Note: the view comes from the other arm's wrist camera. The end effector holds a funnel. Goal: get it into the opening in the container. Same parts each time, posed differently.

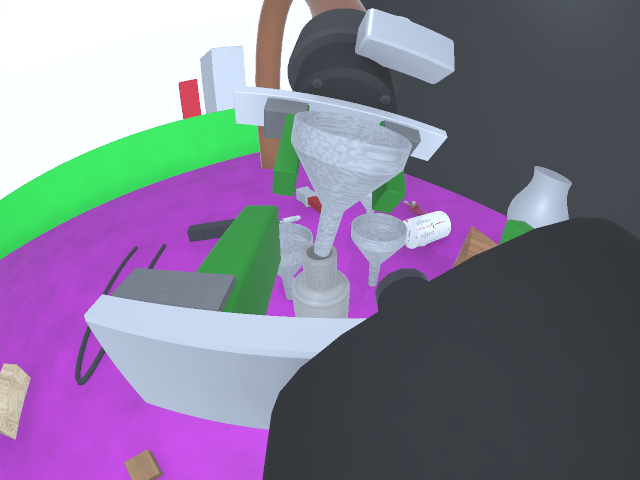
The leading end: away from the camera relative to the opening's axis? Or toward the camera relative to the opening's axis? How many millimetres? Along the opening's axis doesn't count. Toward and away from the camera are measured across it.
2.3 mm toward
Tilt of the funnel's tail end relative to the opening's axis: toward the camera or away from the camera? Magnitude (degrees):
5 degrees toward
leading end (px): (321,251)
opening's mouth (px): (319,251)

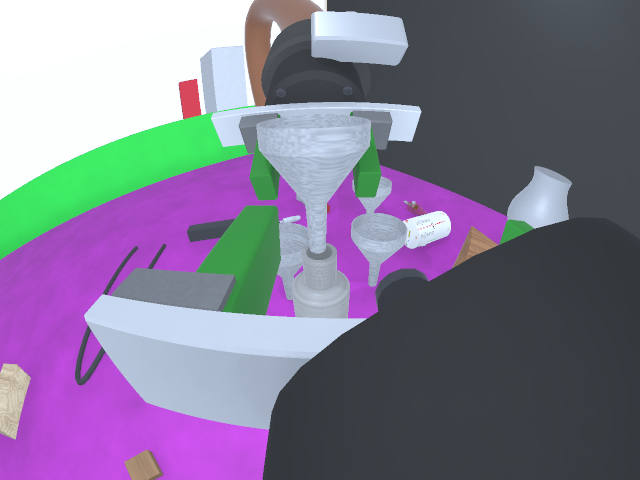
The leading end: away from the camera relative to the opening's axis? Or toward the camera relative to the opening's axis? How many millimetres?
0.1 mm away
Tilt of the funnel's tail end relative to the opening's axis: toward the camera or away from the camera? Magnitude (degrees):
0 degrees
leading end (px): (317,248)
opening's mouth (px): (319,251)

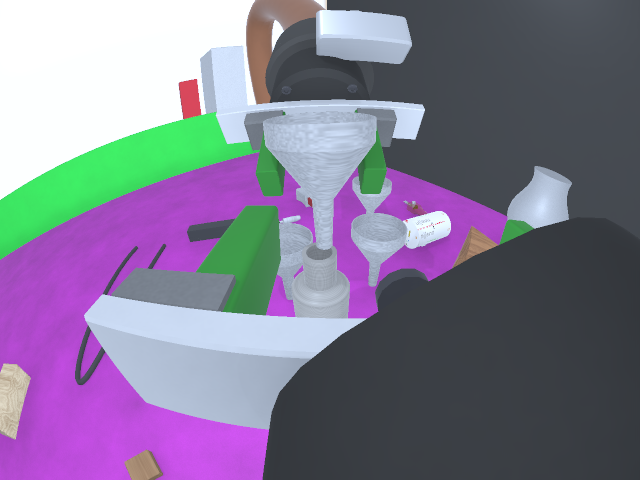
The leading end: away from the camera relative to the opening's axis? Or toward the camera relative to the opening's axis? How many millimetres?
1.3 mm away
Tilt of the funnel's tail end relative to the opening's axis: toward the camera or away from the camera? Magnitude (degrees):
0 degrees
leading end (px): (324,245)
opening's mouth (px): (319,251)

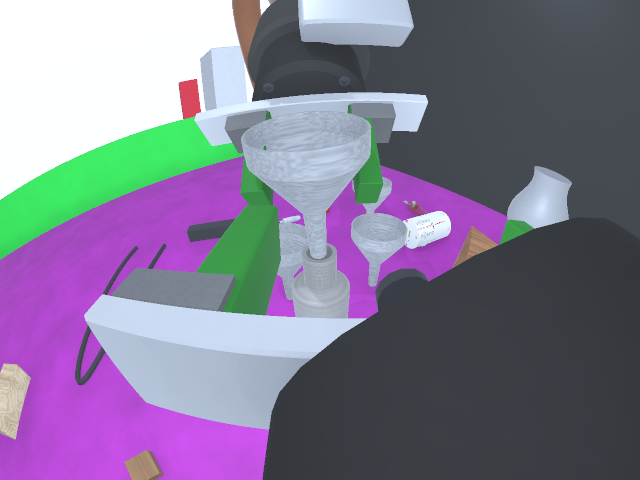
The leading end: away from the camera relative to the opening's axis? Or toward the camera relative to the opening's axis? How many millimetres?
4.0 mm toward
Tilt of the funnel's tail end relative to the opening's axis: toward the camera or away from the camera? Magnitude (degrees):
9 degrees toward
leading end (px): (318,253)
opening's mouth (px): (319,251)

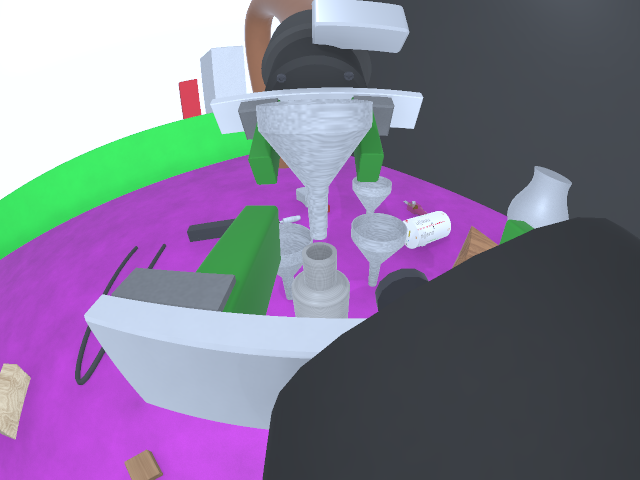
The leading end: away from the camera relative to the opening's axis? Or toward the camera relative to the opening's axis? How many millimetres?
0.0 mm
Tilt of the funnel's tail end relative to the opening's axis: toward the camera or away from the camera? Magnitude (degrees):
0 degrees
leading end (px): (318,235)
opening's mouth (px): (319,251)

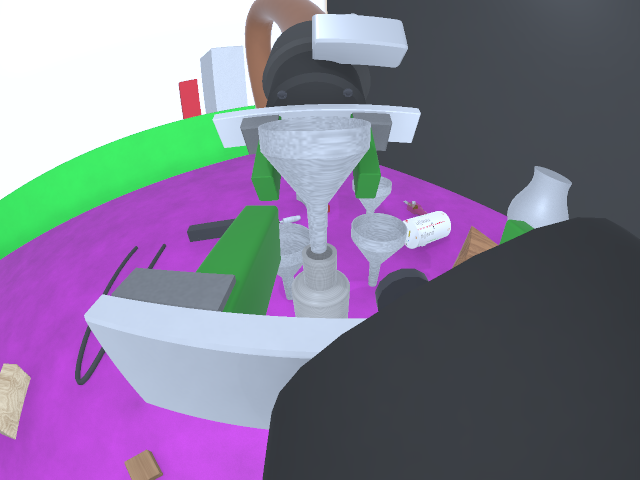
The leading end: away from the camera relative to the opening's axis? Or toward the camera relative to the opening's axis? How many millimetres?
1.5 mm away
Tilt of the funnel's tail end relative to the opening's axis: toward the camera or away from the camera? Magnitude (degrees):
0 degrees
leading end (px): (318,248)
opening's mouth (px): (319,251)

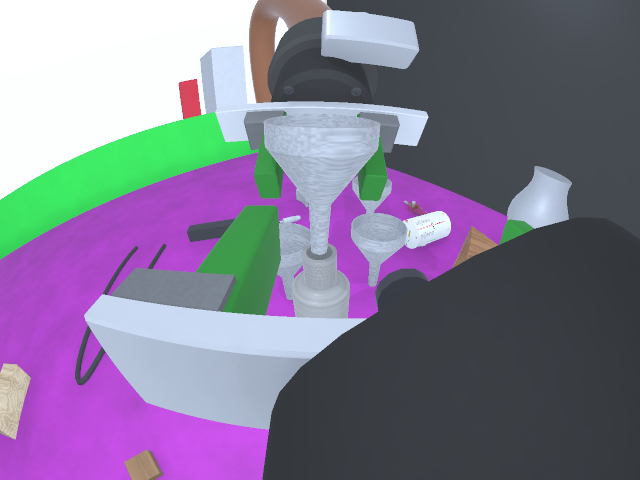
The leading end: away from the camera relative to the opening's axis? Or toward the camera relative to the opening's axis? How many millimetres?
1.6 mm toward
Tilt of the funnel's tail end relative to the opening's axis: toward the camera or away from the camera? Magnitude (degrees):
0 degrees
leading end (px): (319,249)
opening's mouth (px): (319,251)

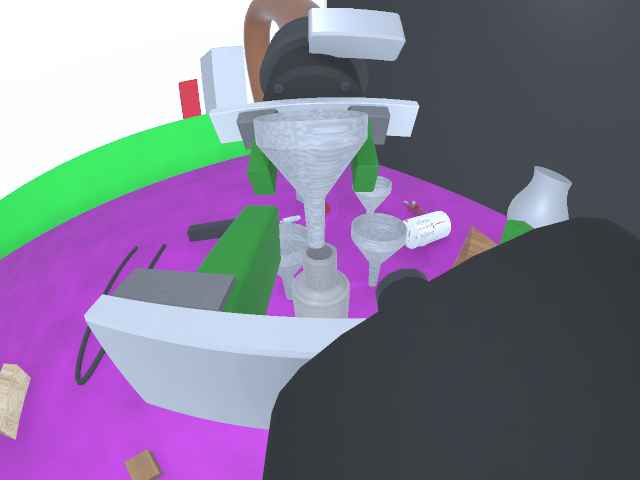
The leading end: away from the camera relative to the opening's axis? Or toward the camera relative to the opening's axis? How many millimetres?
0.7 mm away
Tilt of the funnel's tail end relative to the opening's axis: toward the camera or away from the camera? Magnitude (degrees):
0 degrees
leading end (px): (316,244)
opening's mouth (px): (319,251)
